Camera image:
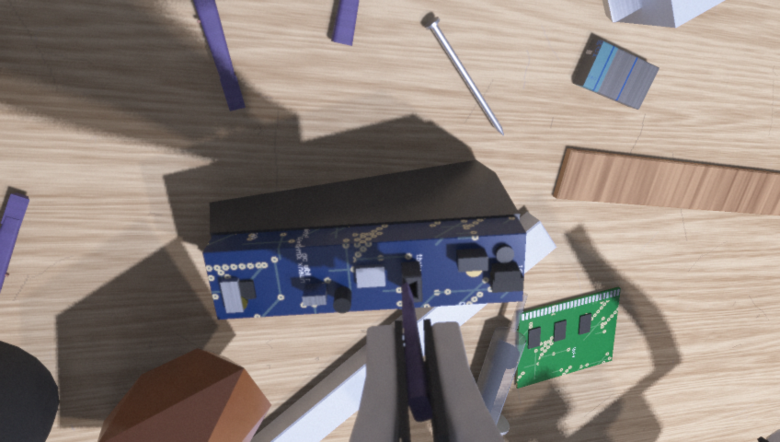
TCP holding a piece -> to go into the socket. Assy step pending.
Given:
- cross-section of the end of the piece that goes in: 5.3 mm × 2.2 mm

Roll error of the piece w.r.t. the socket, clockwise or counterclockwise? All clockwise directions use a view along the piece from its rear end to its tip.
Counterclockwise
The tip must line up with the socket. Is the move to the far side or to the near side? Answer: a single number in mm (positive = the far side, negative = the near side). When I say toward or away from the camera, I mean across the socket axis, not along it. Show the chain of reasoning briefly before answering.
Tip at (406, 289), socket at (412, 290)
Gap along the axis ≈ 0.5 mm
Pushed straight in, it lands at (406, 288)
Its miss has a component of 2.0 px to the near side
Scale that way ≈ 3.0 px/mm
Offset = 2.0 / 3.0 = 0.7 mm
Final answer: 0.7
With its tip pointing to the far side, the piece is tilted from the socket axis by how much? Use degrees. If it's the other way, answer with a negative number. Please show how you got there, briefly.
Tip at (406, 289)
30 mm back along its center line: (414, 359)
If it were straight, that would be at (412, 358)
The difference has a component of 0.9 px to the far side
At about 3.43 px/mm, that's 0.9 / 3.43 = 0.3 mm
Its rear end leans asin(0.3 / 30) = 1° that way, so its tip points to the near side
Final answer: -1
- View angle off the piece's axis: 33°
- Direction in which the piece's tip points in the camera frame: [-0.04, -0.43, 0.90]
